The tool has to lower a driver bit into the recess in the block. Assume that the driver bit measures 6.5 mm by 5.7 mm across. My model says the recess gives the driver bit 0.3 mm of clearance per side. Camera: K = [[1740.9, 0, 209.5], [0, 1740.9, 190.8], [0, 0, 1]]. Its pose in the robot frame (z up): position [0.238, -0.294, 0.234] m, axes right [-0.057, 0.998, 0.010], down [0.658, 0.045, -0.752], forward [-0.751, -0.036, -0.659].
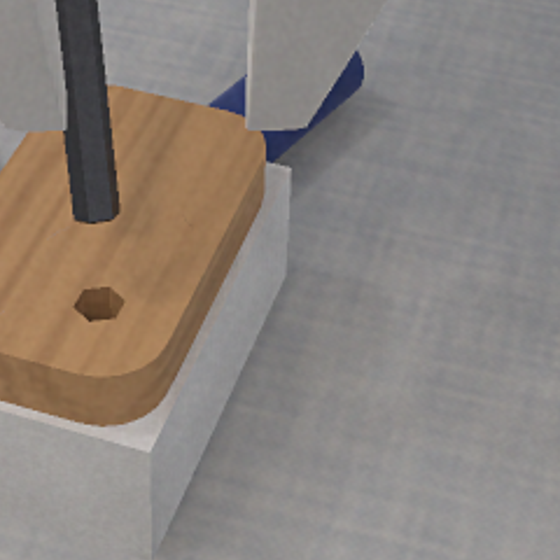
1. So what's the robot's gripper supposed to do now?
Tilt the driver bit's rear end 4° right and 28° towards the camera, pivoting on its bottom. Twist it 6° clockwise, as seen from its rear end. Move the driver bit 4 mm towards the camera. Then guide it straight in.
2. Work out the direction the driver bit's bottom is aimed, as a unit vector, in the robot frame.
[0.46, 0.13, -0.88]
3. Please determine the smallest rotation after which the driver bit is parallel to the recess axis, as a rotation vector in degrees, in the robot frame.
[-8, 27, 0]
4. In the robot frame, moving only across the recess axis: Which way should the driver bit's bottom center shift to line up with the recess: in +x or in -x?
+x
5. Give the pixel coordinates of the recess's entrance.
[99, 303]
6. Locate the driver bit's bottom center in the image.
[97, 218]
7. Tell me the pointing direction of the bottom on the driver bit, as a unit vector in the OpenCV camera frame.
[0.09, 0.97, 0.23]
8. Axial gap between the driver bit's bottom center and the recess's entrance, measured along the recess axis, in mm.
12 mm
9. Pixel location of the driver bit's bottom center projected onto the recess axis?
[96, 240]
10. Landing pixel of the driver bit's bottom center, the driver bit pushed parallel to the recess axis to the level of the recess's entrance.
[100, 281]
